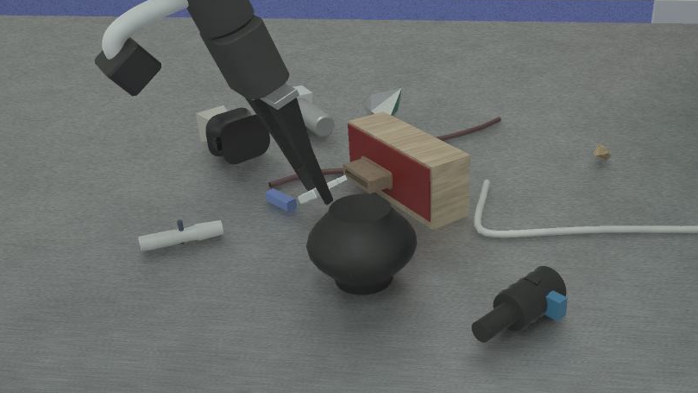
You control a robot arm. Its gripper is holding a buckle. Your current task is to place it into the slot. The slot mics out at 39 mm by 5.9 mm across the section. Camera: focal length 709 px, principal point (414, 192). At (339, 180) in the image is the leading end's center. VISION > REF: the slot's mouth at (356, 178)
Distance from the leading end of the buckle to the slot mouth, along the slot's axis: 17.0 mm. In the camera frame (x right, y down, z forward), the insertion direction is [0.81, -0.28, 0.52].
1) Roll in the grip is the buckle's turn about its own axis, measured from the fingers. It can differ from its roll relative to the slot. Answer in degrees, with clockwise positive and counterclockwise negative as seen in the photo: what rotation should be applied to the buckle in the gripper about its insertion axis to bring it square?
+32°
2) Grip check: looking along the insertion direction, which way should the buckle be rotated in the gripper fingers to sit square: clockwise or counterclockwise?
Clockwise
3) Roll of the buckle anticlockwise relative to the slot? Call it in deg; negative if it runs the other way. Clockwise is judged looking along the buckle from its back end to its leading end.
32
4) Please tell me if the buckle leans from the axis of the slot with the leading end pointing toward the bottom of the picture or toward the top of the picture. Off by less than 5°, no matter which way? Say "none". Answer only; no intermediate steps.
up
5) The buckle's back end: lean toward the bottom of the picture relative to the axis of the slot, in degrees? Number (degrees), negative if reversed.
9
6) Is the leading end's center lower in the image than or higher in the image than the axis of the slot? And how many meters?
higher, 0.0032 m
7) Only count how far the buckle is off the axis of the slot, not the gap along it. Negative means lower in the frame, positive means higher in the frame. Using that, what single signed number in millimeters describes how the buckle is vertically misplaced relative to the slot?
+3.2 mm
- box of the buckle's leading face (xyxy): [331, 174, 347, 185]
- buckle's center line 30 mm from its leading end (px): (311, 195)
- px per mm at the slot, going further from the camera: 0.5
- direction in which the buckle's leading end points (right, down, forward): [0.77, -0.43, 0.48]
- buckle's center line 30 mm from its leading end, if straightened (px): (309, 189)
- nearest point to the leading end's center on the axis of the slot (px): (340, 183)
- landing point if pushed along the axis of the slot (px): (355, 175)
